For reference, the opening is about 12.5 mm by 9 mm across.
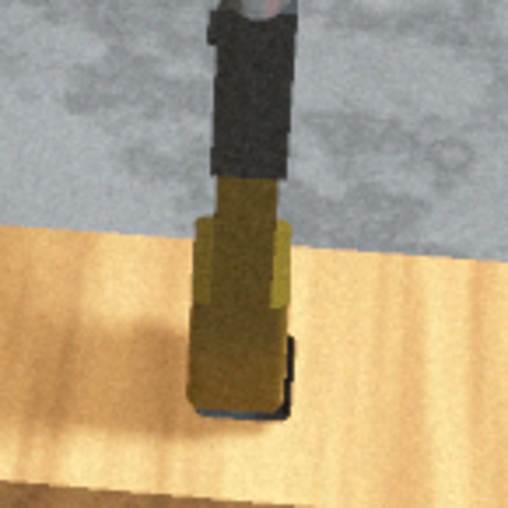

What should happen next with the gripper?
Turn the held fitting 2 degrees clockwise, as seen from its tail end. Move the held fitting 1 mm to the right and 2 mm further from the camera. Then guide it straight in.
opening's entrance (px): (245, 374)
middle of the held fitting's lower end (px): (235, 367)
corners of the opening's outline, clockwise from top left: (201, 325), (297, 333), (290, 424), (192, 416)
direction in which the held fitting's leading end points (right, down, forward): [0.04, 0.76, 0.64]
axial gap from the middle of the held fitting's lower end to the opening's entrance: 3 mm
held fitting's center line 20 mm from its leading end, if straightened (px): (244, 202)
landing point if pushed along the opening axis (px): (234, 389)
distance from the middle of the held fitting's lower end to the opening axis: 2 mm
